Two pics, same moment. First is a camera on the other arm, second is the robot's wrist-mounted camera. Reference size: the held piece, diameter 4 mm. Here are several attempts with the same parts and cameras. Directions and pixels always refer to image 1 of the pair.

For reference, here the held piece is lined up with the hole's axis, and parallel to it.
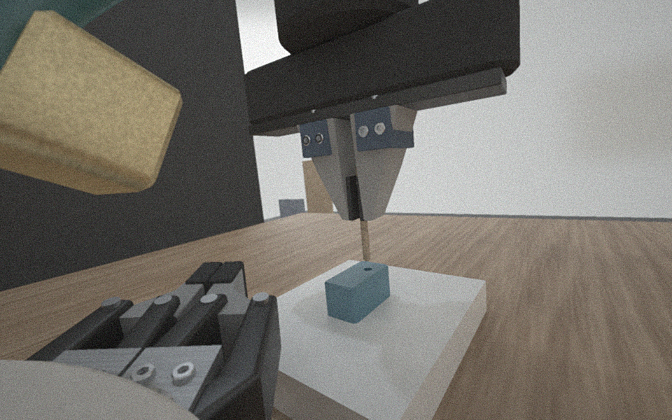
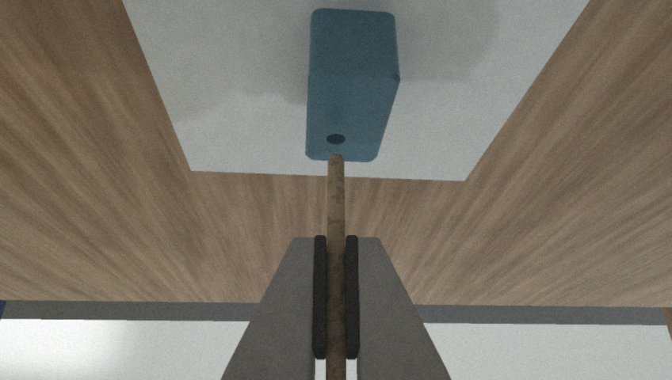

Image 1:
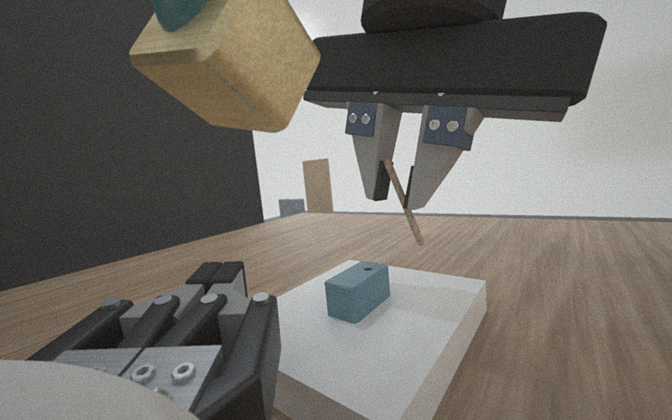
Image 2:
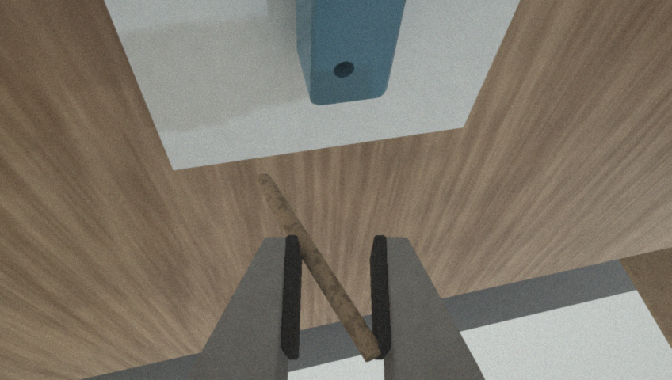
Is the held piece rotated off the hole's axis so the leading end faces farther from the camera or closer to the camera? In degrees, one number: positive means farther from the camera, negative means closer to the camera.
-2
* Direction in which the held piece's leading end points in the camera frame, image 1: [0.39, 0.92, 0.05]

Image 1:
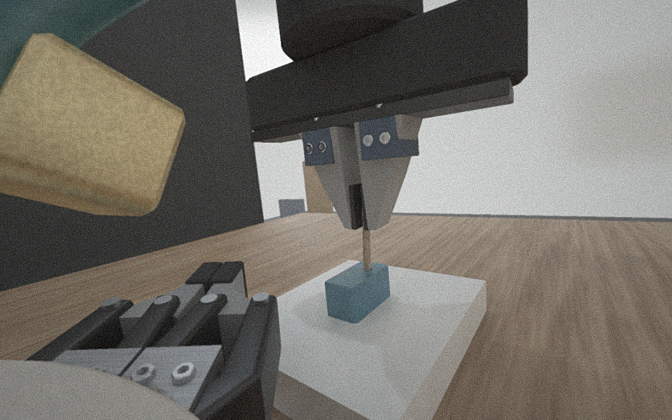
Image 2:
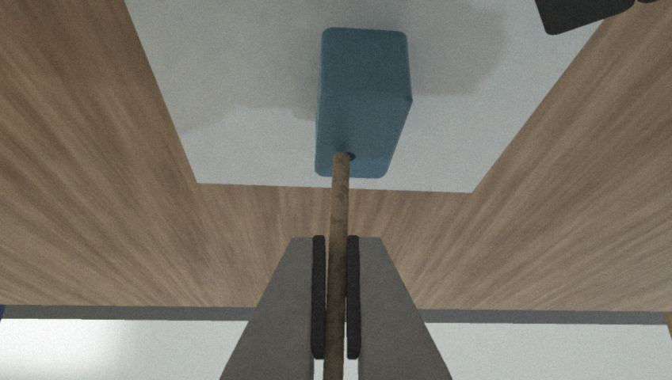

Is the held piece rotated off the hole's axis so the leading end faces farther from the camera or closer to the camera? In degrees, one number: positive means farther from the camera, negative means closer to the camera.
-2
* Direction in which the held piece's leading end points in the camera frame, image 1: [0.03, 0.99, 0.11]

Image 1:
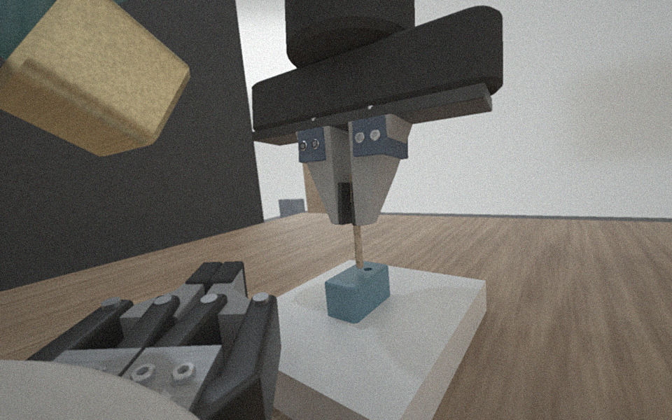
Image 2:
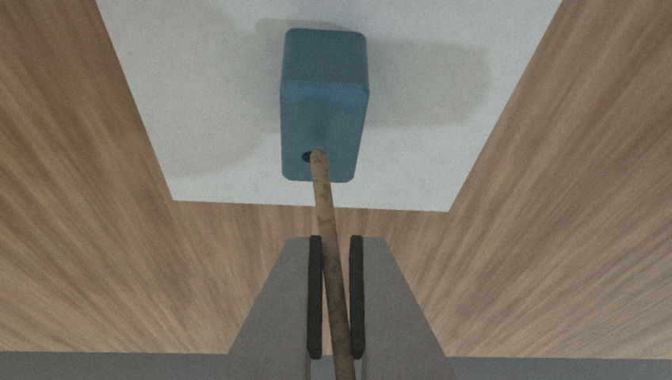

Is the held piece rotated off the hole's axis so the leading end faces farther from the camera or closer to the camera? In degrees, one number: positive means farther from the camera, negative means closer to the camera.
-15
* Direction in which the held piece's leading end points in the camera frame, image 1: [0.07, 0.99, -0.12]

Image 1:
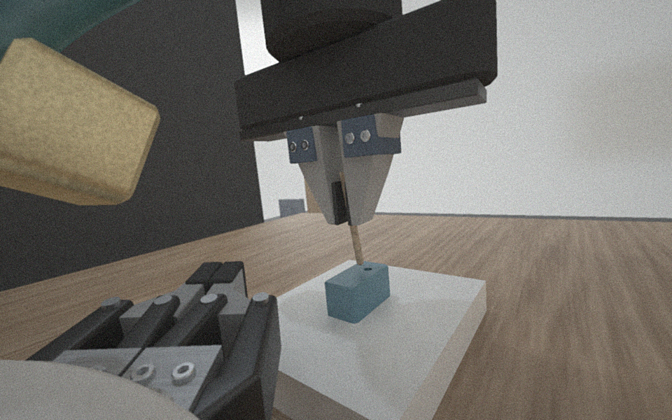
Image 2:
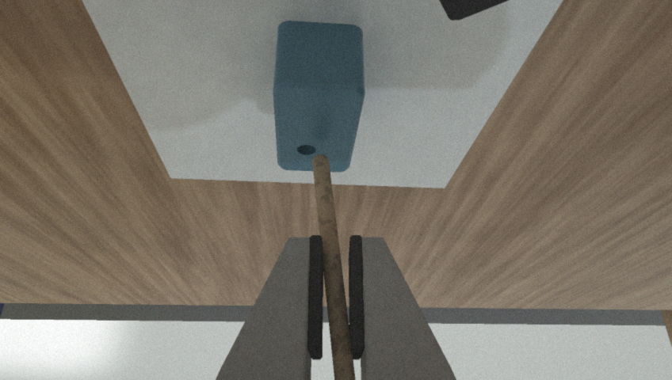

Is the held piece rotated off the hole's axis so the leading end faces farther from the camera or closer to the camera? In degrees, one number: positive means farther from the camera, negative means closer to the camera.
-3
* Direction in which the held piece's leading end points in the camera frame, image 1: [0.19, 0.98, 0.08]
